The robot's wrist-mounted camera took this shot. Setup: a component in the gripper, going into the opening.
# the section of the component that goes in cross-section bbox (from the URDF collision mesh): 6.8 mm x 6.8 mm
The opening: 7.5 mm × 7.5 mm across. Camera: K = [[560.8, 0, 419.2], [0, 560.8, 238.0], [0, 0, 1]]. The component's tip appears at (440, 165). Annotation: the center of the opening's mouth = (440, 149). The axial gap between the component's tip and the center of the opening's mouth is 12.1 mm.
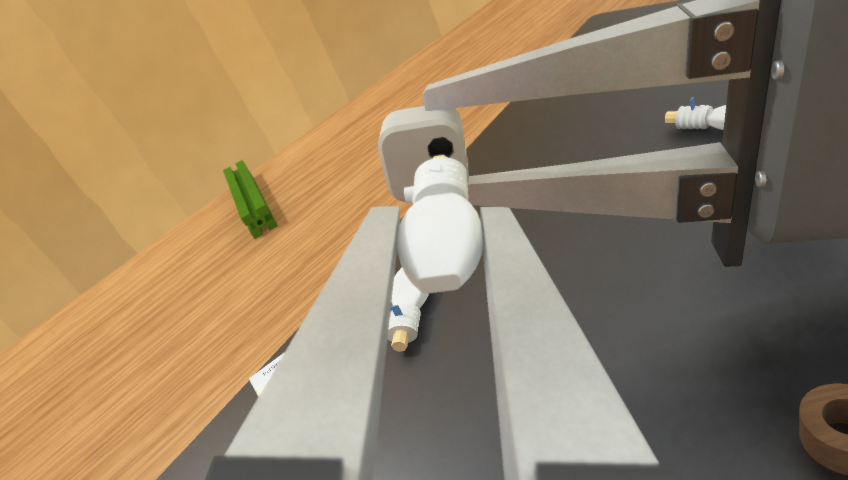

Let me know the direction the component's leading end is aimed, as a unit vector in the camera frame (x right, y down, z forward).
[0.04, -0.54, 0.84]
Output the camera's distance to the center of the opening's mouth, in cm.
18.6 cm
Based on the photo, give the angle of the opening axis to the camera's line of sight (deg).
24 degrees
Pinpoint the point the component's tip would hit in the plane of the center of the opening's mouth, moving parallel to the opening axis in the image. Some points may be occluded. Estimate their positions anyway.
(440, 149)
